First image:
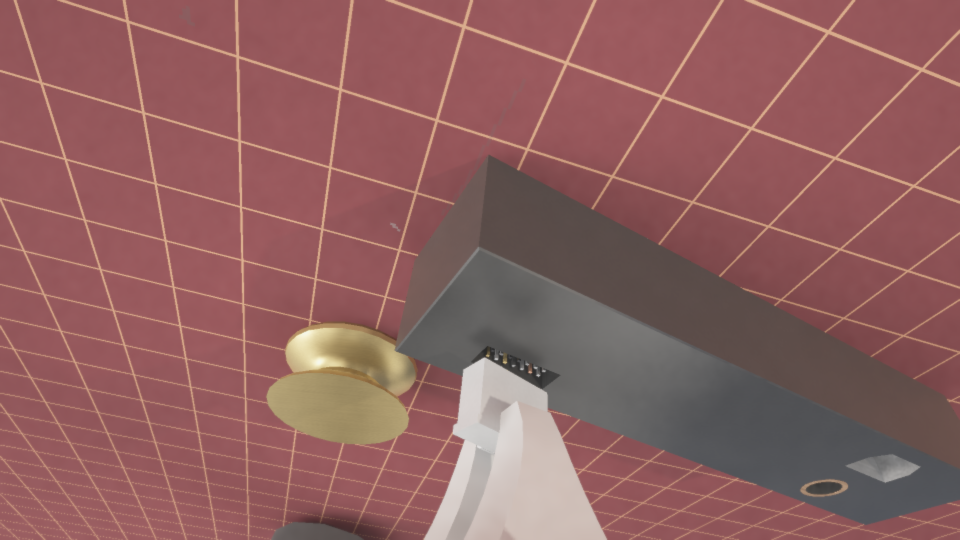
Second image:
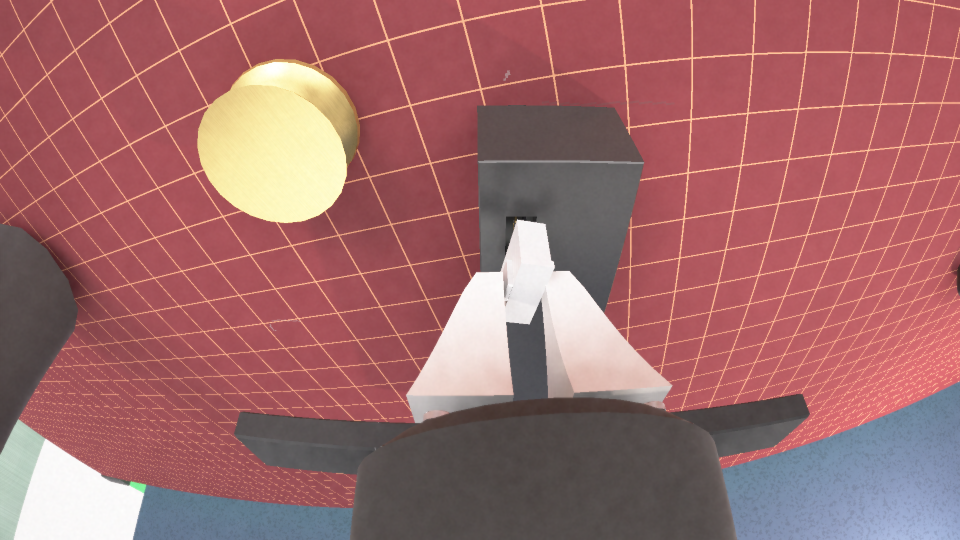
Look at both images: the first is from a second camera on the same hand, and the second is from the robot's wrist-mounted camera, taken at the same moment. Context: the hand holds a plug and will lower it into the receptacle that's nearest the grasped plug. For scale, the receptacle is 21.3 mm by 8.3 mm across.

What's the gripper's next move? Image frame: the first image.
Turn the plug 12° counterclockwise, as seen from its back end. Move the plug 2.3 mm right and 1.3 mm farther from the camera. Then guide it straight in.

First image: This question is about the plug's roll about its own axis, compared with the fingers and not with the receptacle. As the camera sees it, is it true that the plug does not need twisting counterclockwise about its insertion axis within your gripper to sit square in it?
No

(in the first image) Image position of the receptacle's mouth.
(515, 368)

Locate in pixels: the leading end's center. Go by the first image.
(506, 380)

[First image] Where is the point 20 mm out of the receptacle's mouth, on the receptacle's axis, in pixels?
(513, 445)

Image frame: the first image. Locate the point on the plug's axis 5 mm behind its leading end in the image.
(505, 399)

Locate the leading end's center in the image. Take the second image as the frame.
(521, 249)

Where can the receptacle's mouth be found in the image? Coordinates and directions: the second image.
(519, 245)

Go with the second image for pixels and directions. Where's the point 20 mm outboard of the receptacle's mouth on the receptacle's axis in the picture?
(525, 299)

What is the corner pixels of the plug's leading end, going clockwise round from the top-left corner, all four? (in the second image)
(517, 218), (545, 223), (525, 276), (499, 273)

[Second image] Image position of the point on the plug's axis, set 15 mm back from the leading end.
(525, 291)

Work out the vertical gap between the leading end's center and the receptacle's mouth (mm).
4.4 mm

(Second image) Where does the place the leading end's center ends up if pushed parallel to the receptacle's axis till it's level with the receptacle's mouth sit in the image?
(520, 238)

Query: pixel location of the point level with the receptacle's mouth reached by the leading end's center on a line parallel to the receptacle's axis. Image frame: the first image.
(506, 365)
